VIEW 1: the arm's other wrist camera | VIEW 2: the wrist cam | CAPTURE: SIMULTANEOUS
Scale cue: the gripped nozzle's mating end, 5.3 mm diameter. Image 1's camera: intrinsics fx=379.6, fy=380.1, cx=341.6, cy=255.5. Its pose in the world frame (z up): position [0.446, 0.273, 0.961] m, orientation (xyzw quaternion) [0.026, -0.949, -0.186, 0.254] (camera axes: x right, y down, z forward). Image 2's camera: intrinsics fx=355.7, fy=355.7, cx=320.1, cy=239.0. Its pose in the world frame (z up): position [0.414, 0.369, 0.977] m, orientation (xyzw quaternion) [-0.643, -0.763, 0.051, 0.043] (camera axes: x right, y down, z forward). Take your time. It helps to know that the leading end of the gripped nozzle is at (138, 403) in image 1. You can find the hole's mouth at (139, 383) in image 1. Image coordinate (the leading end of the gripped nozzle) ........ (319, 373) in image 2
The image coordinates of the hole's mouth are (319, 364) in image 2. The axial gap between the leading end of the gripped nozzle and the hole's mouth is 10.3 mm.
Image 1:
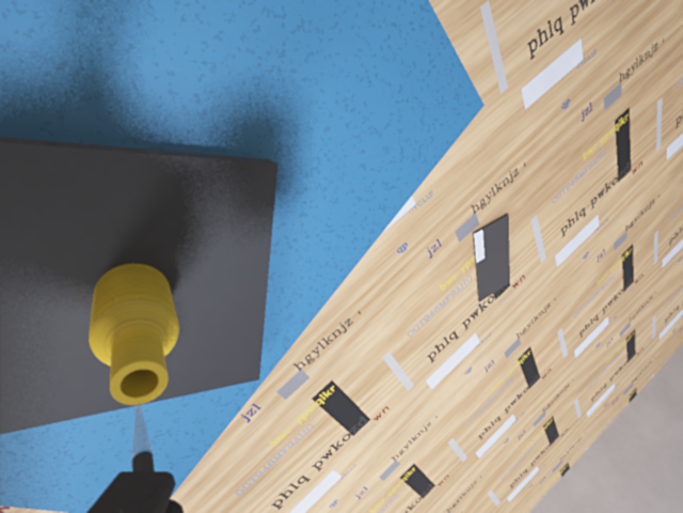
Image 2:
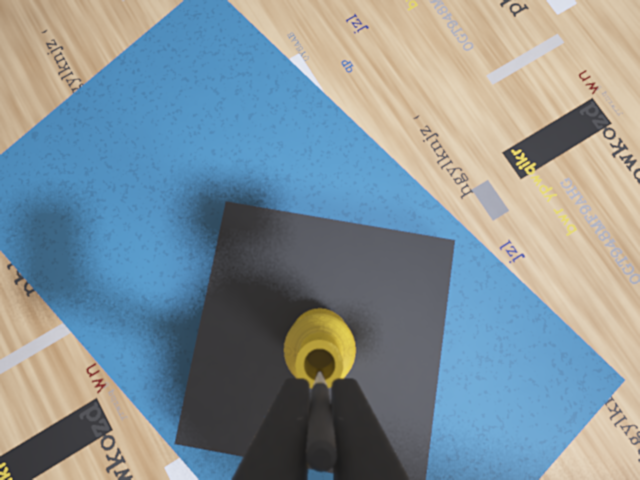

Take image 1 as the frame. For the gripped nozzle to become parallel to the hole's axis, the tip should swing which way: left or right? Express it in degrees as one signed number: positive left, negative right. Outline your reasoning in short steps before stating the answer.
Tip at (138, 403)
20 mm back along its center line: (141, 448)
If it were straight, that would be at (141, 448)
The difference has a component of 0.6 px right
At about 3.87 px/mm, that's 0.6 / 3.87 = 0.2 mm
Its tail end leans asin(0.2 / 20) = 1° that way, so its tip points left
Final answer: -1
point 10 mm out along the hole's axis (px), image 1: (141, 401)
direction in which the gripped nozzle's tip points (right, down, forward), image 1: [-0.48, -0.37, 0.80]
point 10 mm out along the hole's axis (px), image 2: (319, 370)
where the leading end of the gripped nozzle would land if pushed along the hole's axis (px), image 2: (319, 367)
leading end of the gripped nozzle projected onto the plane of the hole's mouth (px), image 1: (137, 384)
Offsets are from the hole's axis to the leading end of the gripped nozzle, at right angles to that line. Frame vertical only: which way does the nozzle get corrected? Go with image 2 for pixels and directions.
Toward the top
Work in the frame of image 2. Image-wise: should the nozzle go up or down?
Up
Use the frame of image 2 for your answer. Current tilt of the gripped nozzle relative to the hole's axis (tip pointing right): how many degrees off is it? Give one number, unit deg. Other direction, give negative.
0
